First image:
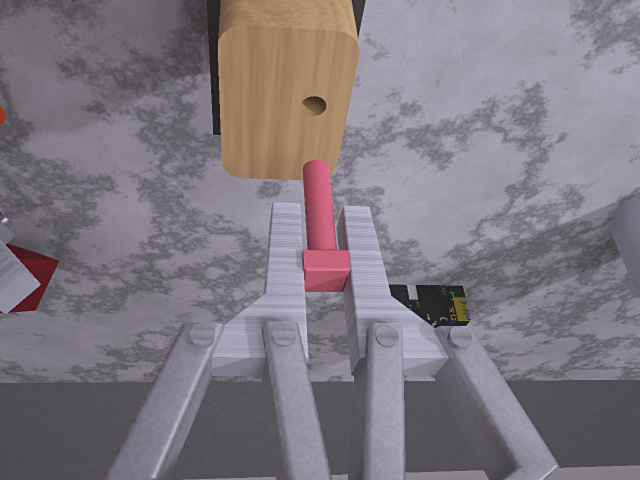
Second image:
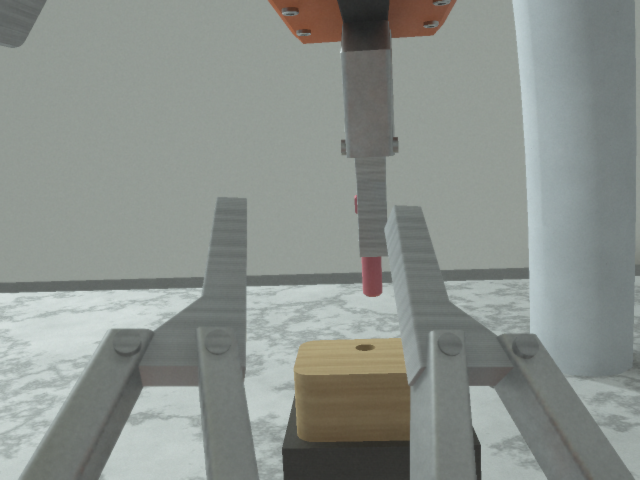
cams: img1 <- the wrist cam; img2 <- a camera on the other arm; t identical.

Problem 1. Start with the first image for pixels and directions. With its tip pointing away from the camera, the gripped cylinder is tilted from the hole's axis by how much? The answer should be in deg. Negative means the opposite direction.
0.0
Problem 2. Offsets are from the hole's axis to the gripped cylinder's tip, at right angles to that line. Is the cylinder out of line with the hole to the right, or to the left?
left
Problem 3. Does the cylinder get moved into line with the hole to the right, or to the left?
right
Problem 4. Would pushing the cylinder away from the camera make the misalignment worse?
Yes
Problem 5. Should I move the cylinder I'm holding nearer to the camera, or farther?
I should move it nearer.
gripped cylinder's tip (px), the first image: (315, 166)
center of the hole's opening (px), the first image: (313, 106)
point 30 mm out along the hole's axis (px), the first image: (320, 193)
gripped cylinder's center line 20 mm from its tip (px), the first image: (320, 230)
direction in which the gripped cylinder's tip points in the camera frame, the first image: [-0.06, -0.82, 0.57]
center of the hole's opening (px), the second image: (365, 347)
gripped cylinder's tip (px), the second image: (372, 295)
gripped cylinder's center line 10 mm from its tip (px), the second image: (371, 266)
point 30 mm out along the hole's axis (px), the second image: (362, 261)
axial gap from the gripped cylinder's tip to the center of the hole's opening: 18.3 mm
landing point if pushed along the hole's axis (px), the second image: (374, 347)
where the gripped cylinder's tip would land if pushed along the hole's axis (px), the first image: (311, 115)
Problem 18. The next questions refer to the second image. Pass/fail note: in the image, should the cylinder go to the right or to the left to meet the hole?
To the left
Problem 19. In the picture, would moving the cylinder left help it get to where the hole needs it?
Yes
